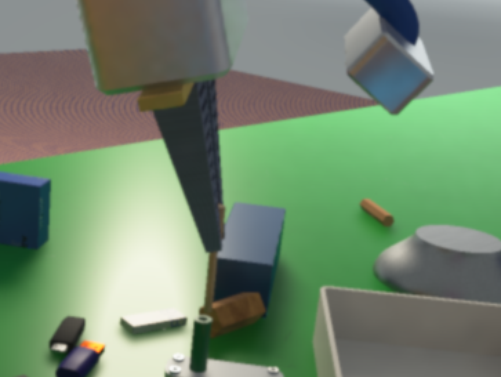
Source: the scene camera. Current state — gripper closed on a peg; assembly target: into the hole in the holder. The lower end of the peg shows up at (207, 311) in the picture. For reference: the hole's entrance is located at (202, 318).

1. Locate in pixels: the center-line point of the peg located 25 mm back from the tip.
(212, 264)
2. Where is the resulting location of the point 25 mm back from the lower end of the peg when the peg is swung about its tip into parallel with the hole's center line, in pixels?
(212, 263)
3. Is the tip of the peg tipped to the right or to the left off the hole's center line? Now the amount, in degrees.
Right, 0.2°
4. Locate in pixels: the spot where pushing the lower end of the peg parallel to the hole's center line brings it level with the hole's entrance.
(206, 319)
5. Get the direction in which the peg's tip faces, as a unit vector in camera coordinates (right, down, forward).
[-0.08, 0.92, 0.38]
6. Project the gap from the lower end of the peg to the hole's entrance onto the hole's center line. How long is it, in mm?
4.8 mm
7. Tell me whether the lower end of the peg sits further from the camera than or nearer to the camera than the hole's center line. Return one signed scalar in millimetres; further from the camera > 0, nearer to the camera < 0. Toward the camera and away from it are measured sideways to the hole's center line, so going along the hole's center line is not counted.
-1.0
